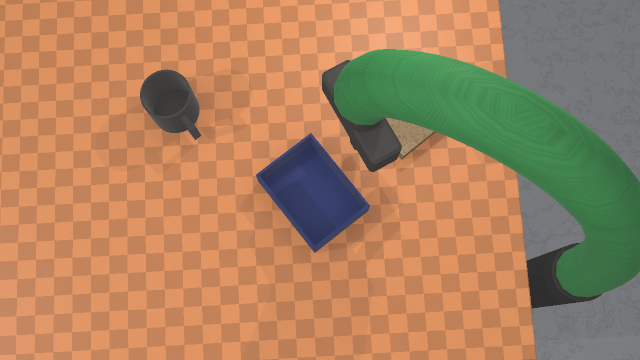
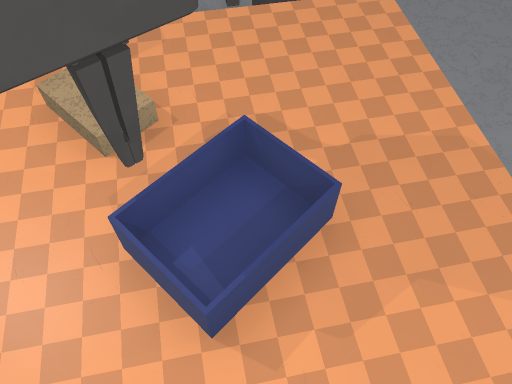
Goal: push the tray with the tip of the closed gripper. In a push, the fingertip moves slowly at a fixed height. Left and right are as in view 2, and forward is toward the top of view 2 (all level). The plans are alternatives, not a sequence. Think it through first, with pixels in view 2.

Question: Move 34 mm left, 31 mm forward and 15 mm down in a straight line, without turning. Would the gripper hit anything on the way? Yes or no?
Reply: Path of the gripper's tip: [132, 159] to [104, 143]
Height above the table: 32 mm to 17 mm
After 41 mm, a finger hits the sponge at [96, 137].
Answer: Yes

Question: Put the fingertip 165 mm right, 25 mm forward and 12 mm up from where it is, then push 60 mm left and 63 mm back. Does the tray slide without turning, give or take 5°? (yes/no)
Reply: Center of mass: [229, 221]
Path: [319, 129] to [251, 187]
Looking along the push, its line passes 1 mm left of the center of mass.
That leaves almost no lever to turn it.
Answer: yes
